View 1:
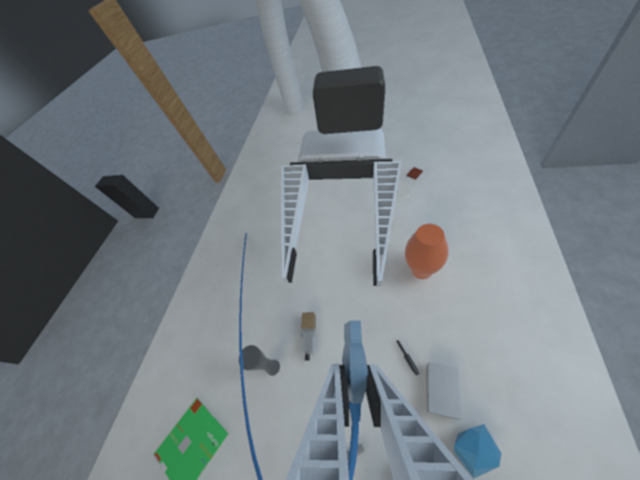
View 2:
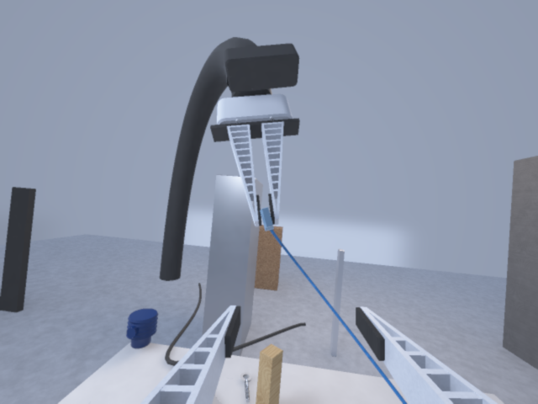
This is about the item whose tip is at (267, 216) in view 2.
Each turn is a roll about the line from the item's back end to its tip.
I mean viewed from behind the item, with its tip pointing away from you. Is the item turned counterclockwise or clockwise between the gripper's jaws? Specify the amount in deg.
Clockwise, 9 degrees
